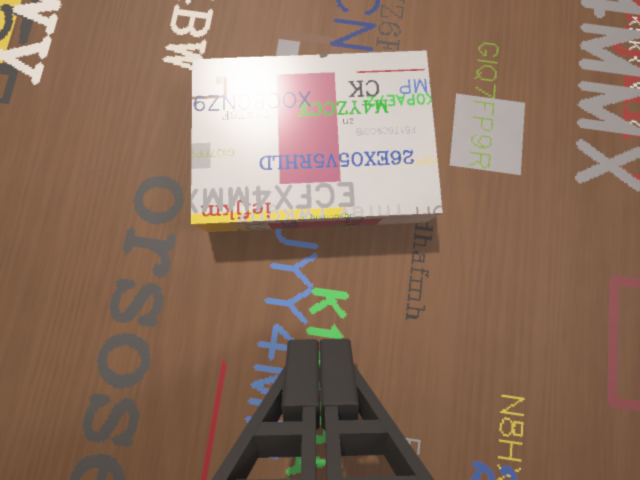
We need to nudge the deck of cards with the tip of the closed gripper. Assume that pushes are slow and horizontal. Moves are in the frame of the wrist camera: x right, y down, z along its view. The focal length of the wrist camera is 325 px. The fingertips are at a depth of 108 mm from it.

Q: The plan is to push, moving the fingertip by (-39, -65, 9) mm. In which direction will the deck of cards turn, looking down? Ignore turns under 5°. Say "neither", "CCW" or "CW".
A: CW

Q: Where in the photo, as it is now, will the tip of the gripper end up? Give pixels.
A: (209, 161)

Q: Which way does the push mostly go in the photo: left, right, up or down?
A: up

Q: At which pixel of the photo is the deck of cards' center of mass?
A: (313, 144)
